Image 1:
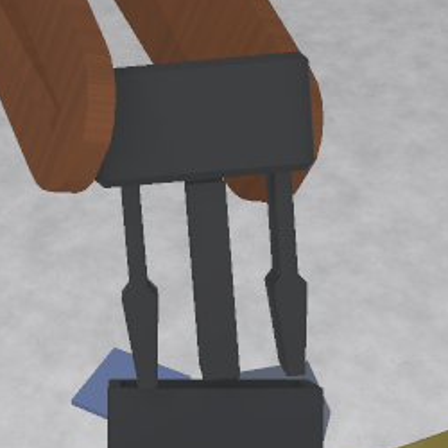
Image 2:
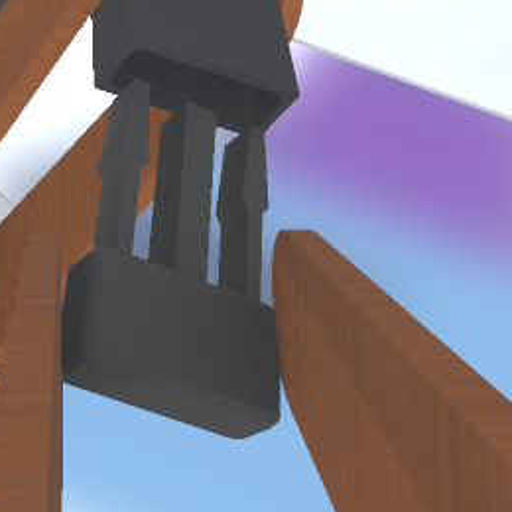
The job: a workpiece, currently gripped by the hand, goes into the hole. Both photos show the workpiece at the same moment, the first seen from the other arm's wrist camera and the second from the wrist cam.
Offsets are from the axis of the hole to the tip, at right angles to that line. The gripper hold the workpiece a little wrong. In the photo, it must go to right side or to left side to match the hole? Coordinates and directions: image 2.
Right side
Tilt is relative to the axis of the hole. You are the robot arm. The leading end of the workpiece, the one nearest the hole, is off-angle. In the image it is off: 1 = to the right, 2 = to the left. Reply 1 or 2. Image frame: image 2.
1
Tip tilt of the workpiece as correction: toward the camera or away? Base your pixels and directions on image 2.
As correction, the tip should be tilted 4.8° away from the camera.
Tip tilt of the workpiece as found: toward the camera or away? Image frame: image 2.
As found, the tip is tilted 4.8° toward the camera.
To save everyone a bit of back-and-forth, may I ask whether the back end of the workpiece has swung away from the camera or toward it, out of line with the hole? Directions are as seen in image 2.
Away
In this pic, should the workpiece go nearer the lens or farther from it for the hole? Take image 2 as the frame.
Nearer
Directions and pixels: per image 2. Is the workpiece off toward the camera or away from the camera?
away from the camera
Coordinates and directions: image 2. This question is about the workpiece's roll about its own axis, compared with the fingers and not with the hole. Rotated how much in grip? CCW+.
-27.2°
